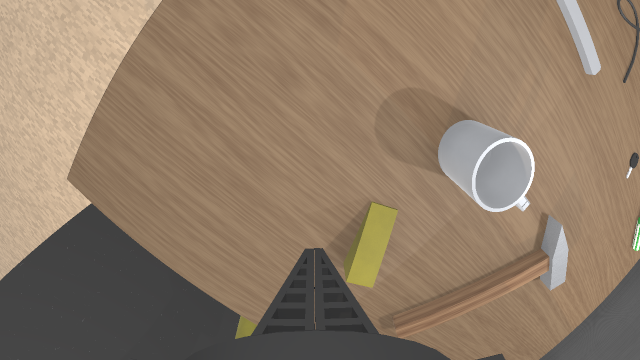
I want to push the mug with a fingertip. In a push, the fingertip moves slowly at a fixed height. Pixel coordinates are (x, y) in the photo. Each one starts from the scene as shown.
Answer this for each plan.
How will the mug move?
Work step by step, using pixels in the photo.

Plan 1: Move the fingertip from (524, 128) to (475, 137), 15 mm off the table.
Center of mass: (484, 164)
Looking along the push, its line passes 24 mm right of the center of mass.
Pushing on the right turns it counterclockwise.
Answer: It slides, and turns counterclockwise by about 50° (seen from above).

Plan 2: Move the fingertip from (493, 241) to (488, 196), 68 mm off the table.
Center of mass: (484, 164)
Looking along the push, its line passes 17 mm left of the center of mass.
Pushing on the left turns it clockwise.
Answer: It slides, and turns clockwise by about 10° (seen from above).
